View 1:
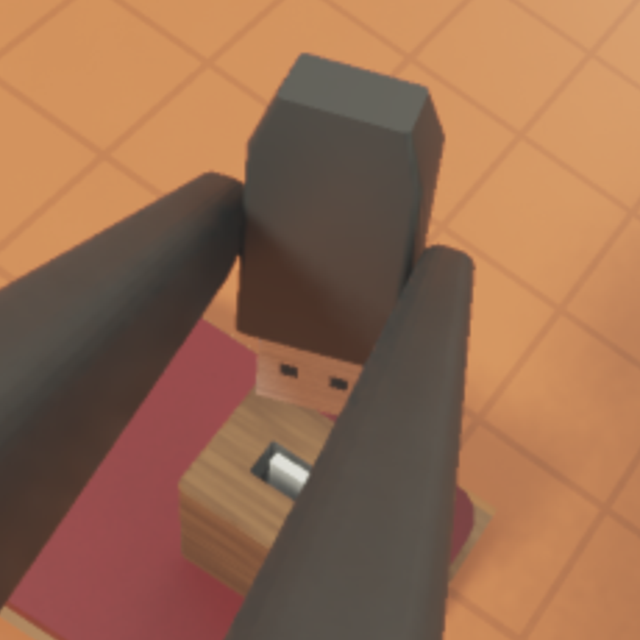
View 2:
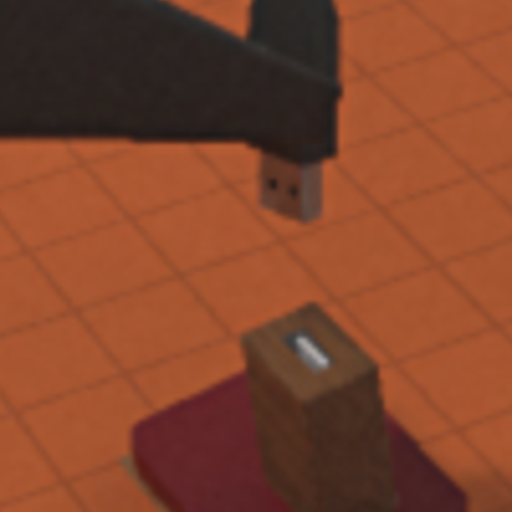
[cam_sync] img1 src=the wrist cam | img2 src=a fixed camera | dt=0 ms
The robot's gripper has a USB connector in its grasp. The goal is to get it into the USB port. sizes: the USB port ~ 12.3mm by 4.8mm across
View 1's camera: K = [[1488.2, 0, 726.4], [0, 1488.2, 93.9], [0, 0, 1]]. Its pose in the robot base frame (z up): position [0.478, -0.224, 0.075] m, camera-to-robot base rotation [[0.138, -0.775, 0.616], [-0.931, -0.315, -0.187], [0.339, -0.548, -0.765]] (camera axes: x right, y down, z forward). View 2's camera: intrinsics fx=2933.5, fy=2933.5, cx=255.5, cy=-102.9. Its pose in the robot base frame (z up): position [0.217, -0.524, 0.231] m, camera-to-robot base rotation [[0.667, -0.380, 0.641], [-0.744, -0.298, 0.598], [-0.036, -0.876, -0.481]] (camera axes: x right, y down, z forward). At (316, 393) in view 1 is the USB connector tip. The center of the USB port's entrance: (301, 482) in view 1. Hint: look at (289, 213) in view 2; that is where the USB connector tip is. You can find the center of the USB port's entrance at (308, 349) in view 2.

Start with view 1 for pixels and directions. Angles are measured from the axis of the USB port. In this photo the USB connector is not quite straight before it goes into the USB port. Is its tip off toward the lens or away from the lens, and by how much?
Toward the lens, 18°
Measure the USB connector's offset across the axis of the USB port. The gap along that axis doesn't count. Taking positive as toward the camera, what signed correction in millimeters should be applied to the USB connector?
+1.1 mm
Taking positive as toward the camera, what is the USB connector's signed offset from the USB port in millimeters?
-1.1 mm
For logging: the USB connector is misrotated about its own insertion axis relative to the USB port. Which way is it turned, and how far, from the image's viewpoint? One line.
counterclockwise 16 degrees
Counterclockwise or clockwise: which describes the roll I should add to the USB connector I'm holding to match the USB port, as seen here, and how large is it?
Clockwise, 16°.
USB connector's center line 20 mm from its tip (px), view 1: (332, 271)
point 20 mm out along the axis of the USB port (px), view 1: (311, 436)
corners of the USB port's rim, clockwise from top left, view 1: (272, 439), (354, 493), (331, 526), (248, 471)
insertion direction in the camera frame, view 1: [-0.29, 0.48, 0.83]
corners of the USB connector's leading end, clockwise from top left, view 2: (258, 207), (275, 201), (321, 219), (304, 225)
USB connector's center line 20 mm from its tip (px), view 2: (291, 110)
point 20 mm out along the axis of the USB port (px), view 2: (296, 267)
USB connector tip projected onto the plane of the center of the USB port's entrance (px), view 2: (309, 345)
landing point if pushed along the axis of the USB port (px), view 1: (300, 473)
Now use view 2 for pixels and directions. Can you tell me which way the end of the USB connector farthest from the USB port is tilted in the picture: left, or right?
Right
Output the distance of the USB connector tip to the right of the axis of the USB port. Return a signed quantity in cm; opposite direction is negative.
+0.04
